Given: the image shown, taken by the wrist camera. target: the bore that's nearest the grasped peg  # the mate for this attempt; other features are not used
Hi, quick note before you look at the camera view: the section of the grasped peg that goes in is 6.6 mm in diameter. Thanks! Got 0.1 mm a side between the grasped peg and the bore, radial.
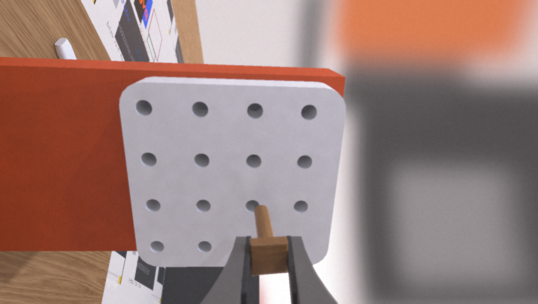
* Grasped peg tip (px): (261, 211)
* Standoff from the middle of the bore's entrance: 7.0 mm
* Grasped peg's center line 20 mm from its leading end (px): (265, 235)
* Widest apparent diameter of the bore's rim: 14 px
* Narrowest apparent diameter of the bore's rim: 13 px
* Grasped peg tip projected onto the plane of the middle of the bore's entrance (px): (260, 203)
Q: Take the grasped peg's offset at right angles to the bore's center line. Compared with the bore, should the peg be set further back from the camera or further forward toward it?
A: Further back
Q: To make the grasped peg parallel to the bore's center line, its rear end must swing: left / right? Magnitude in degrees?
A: 3° left
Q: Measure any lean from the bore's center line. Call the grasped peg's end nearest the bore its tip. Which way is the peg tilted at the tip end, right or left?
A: Left
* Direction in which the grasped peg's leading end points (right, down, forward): [-0.09, -0.31, 0.95]
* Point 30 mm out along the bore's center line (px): (253, 245)
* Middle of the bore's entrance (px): (252, 206)
